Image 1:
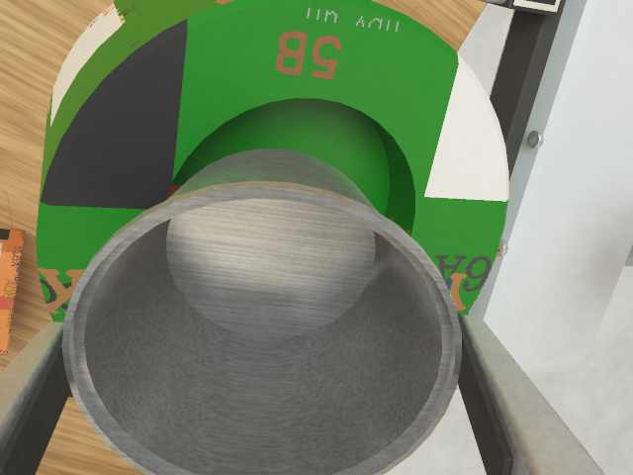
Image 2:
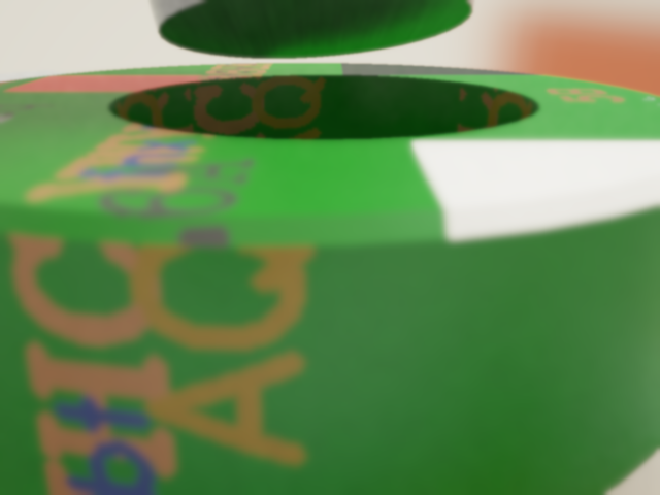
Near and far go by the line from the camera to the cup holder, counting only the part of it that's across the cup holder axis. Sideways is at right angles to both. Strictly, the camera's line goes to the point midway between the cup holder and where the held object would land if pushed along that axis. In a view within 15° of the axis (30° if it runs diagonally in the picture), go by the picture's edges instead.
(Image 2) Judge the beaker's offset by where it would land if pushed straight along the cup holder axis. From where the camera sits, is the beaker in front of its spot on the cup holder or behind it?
behind
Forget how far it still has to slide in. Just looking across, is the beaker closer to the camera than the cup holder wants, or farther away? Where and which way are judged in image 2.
farther away
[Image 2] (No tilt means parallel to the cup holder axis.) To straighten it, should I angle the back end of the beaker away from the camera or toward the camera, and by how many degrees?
Toward the camera, 16 degrees
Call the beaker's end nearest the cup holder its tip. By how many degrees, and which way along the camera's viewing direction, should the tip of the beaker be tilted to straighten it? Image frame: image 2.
16° away from the camera
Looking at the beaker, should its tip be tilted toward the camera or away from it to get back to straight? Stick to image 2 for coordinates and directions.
away
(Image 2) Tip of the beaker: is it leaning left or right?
Right.
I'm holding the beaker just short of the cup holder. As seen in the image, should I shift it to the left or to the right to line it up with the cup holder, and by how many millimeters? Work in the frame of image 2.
To the right, 1.1 mm
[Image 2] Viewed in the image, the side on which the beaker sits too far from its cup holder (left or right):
Left
